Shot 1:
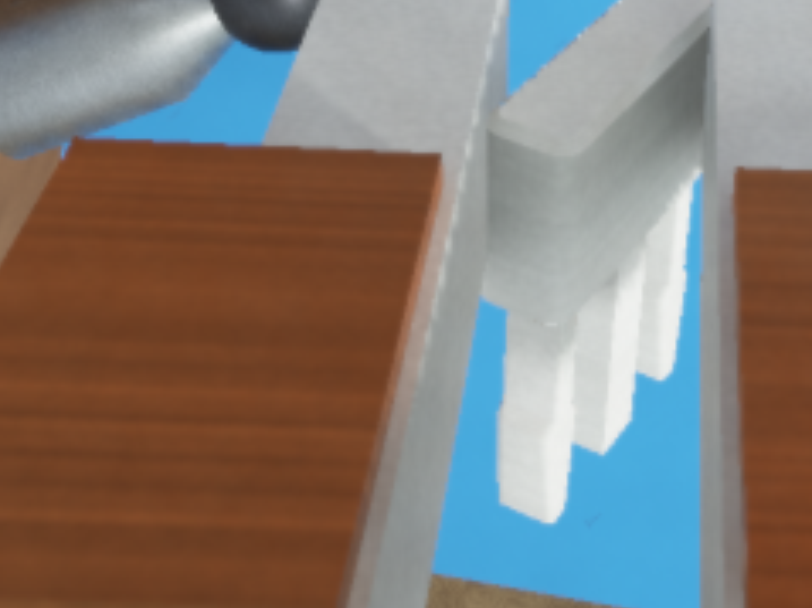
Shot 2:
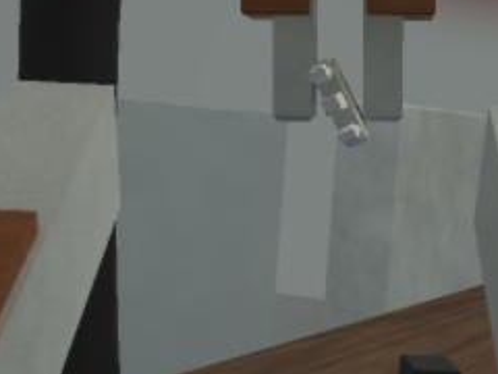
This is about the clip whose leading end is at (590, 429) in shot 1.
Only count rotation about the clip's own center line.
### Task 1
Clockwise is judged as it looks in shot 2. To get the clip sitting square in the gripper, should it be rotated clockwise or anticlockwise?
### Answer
Clockwise
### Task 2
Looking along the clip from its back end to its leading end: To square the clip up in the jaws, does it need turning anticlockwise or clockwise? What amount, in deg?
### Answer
26° anticlockwise
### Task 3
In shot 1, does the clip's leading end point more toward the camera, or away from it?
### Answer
Away
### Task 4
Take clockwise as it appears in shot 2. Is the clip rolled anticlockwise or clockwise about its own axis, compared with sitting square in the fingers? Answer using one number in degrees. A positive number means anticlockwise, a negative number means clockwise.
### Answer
26
